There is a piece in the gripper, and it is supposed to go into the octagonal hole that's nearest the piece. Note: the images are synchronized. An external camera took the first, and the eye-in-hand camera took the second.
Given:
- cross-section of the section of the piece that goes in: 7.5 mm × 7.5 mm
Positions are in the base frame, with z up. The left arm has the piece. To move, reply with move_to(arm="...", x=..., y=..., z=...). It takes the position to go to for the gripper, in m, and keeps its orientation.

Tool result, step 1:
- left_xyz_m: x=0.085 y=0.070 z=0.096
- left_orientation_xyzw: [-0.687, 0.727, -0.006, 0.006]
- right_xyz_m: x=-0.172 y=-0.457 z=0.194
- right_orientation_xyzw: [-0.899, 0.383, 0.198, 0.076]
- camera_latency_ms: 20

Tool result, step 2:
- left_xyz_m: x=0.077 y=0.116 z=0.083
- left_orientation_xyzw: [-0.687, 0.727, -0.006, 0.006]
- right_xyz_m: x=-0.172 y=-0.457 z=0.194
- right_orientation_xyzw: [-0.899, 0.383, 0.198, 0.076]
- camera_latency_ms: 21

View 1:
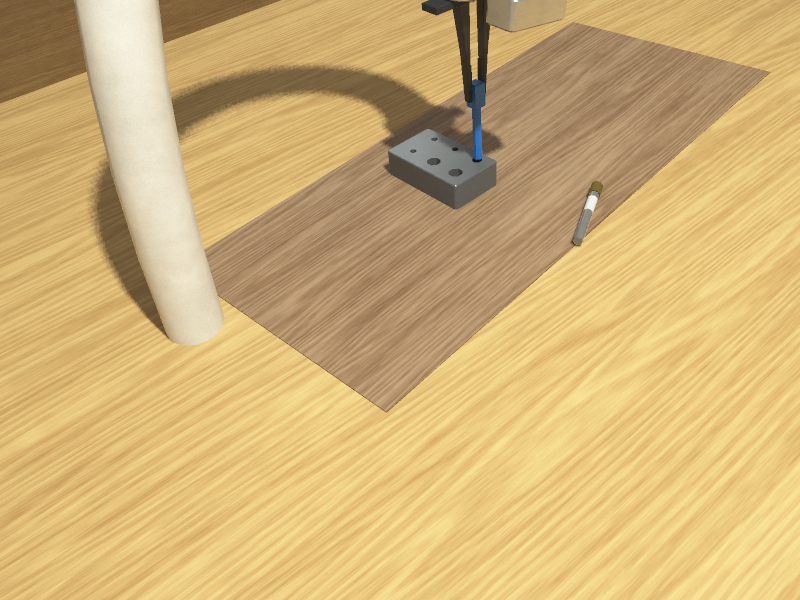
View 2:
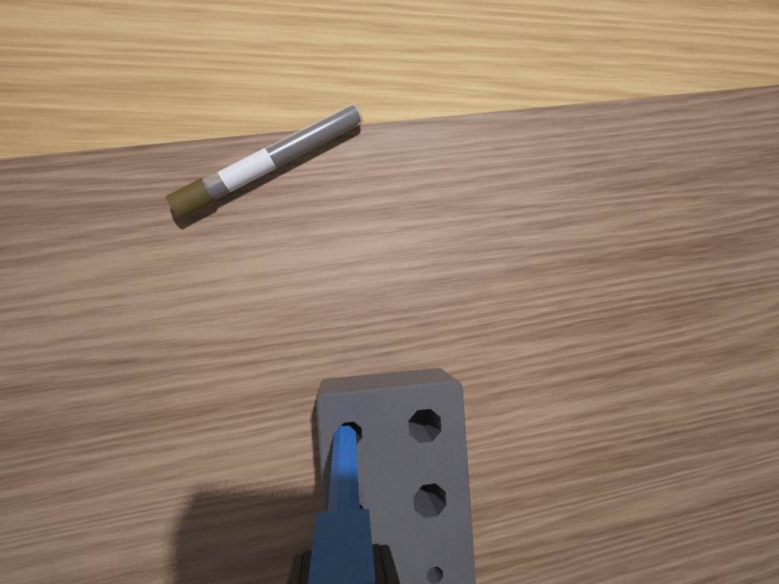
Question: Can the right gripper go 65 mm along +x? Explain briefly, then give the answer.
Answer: Now at x=-0.172 y=-0.457 z=0.194
Move by x=0.065 y=0.000 z=0.000
x: -0.172 + 0.065 = -0.107
y: -0.457 + 0.000 = -0.457
z: 0.194 + 0.000 = 0.194
So: move_to(arm="right", x=-0.107, y=-0.457, z=0.194)
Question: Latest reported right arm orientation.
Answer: [-0.899, 0.383, 0.198, 0.076]
